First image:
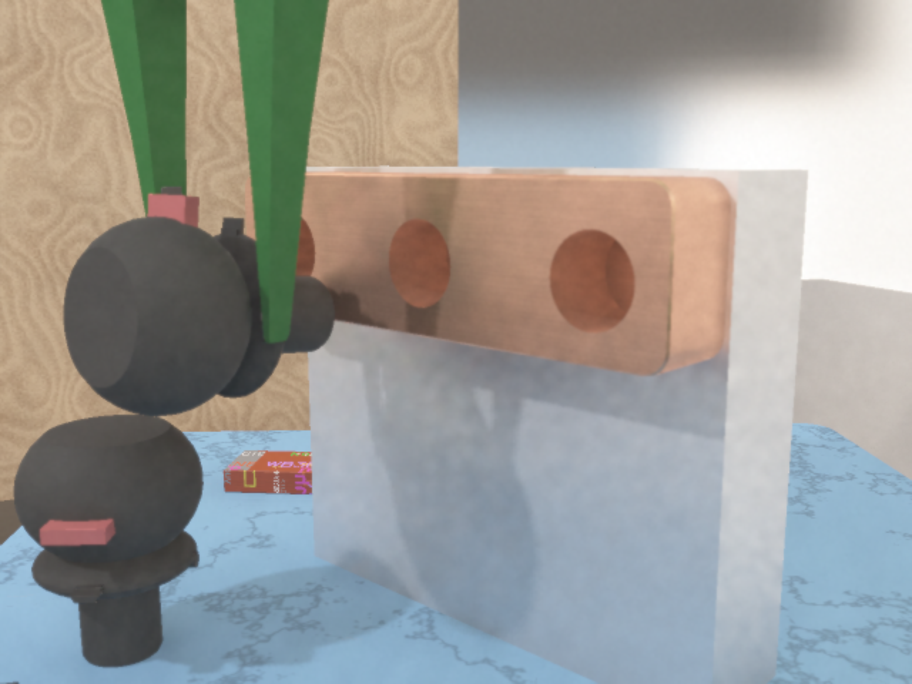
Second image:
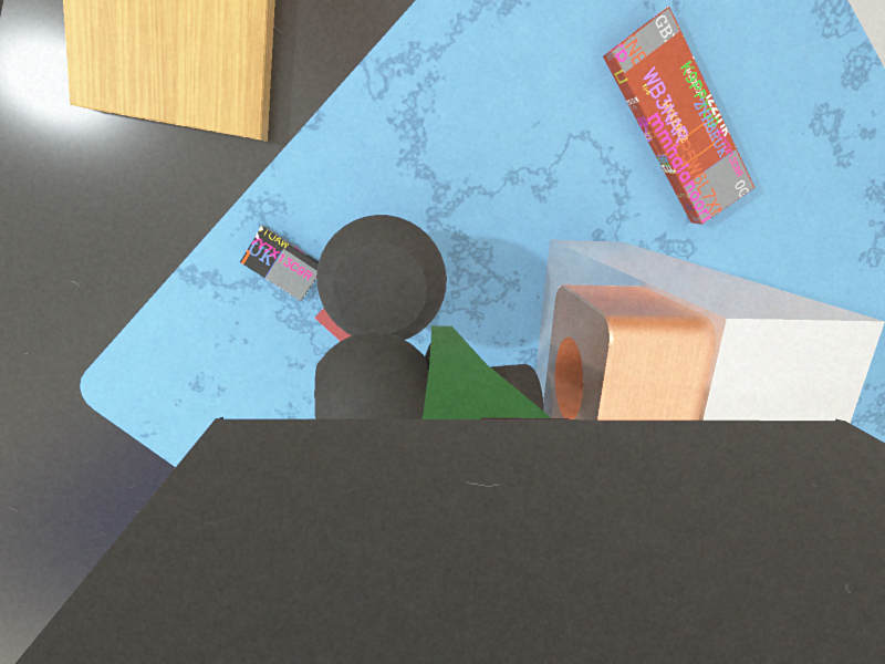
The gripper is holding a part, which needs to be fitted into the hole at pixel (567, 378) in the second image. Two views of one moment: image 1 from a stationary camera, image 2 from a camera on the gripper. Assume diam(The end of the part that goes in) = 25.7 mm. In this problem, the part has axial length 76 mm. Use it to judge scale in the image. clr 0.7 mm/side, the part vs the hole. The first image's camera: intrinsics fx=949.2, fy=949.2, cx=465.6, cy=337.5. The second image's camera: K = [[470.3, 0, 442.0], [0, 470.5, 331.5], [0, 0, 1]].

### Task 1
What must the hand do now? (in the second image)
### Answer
Tilt the part's back end 6 degrees up in the image and 4 degrees away from the camera, pivoting on its tip. Shift the part 6.6 mm up in the image and 25.3 mm towards the camera. Then guide it straight in.
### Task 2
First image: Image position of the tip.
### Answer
(310, 314)
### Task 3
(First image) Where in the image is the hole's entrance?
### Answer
(291, 249)
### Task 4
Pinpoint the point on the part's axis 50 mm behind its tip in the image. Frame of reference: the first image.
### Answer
(181, 316)
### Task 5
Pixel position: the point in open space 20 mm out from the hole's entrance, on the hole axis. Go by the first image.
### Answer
(242, 254)
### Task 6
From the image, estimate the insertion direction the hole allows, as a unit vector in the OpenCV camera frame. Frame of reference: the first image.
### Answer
[0.68, -0.13, 0.72]
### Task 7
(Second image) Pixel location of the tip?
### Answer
(531, 397)
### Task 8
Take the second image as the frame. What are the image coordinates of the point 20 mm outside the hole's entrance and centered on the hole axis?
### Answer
(506, 378)
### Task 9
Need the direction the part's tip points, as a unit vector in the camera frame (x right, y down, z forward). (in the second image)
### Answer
[0.98, -0.07, 0.16]
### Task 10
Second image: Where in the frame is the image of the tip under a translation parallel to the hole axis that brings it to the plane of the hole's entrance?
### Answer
(545, 397)
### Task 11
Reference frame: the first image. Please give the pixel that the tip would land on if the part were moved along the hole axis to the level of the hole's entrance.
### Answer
(322, 312)
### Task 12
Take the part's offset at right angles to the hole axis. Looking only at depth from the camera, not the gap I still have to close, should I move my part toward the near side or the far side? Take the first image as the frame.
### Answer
Toward the far side.
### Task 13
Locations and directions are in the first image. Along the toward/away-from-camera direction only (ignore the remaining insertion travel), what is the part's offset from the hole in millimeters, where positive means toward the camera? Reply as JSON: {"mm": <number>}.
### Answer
{"mm": 13.3}
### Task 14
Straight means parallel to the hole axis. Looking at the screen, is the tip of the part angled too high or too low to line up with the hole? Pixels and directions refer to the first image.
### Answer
Too low
